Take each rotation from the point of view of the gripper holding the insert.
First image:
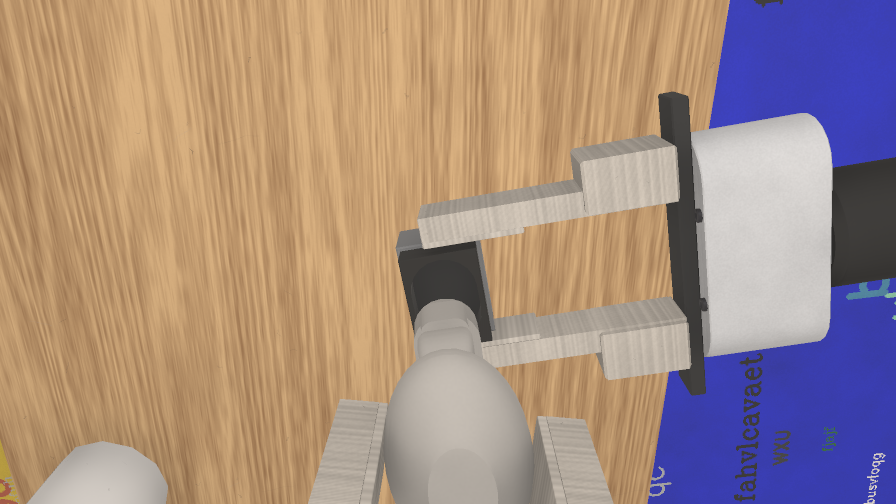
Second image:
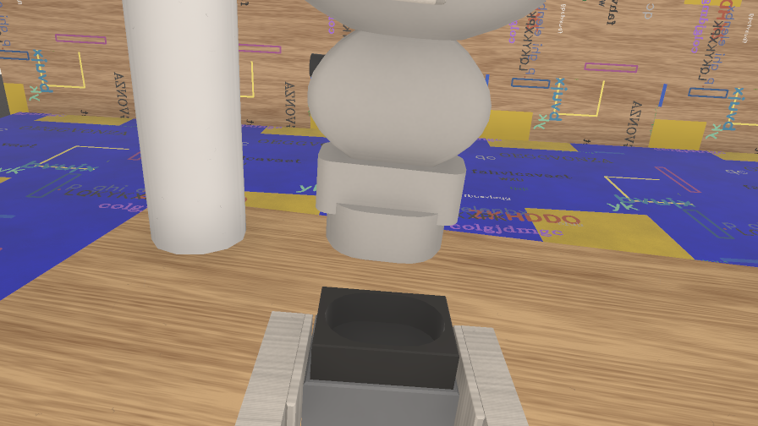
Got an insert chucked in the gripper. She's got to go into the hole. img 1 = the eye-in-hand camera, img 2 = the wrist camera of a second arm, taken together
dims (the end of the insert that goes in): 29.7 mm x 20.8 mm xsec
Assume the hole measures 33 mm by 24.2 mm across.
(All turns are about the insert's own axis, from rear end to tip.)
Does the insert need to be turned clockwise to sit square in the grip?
yes
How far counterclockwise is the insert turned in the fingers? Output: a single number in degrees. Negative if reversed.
+13
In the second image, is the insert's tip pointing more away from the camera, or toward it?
away
